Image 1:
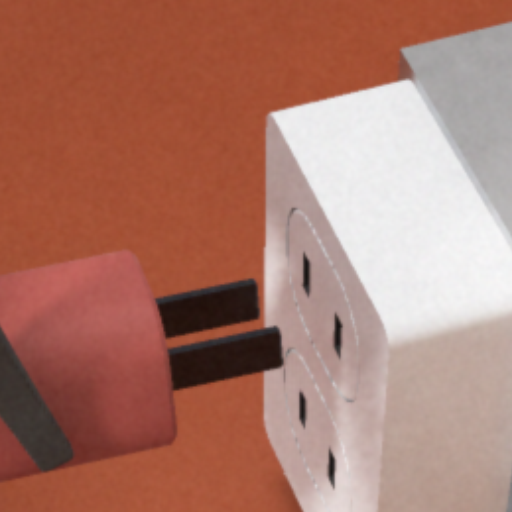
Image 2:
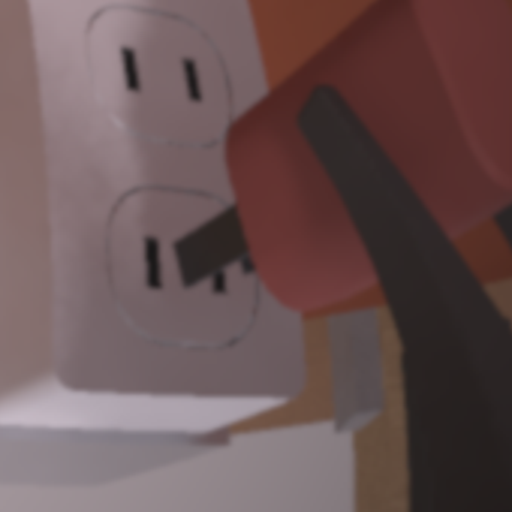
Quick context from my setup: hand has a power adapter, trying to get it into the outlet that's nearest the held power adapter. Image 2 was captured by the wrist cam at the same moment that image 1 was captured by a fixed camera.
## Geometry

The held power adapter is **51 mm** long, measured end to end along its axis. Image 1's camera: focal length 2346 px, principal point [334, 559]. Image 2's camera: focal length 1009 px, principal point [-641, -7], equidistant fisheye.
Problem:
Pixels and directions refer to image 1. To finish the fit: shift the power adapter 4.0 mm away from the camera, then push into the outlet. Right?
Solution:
No. Swing the power adapter's tail end 2.9° down in the image and 3.5° toward the camera, pivoting on its leading end. Twist it 13.6° clockwise, as seen from its tail end. Then make that move, and push it straight in.
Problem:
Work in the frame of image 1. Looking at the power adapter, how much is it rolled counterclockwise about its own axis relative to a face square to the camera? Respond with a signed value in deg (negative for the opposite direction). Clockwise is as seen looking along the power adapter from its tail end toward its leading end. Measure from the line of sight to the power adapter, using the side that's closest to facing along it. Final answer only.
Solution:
-35.6
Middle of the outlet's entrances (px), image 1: [322, 305]
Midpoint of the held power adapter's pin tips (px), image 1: [269, 321]
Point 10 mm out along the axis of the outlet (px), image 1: [257, 322]
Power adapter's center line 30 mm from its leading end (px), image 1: [64, 365]
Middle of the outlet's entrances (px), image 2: [186, 265]
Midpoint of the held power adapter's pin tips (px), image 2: [210, 260]
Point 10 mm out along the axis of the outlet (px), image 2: [226, 239]
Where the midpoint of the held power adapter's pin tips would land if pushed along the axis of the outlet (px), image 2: [172, 283]
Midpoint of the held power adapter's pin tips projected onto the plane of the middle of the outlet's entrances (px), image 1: [329, 305]
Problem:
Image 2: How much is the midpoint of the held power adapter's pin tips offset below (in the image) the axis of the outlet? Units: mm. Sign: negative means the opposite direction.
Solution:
1.2
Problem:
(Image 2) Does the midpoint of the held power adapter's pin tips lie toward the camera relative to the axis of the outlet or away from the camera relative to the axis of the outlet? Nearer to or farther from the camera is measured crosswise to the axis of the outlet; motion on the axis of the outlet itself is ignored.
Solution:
Toward
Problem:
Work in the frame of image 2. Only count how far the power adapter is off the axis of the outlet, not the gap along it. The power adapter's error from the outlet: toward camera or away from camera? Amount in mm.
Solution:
Toward camera, 3.8 mm.
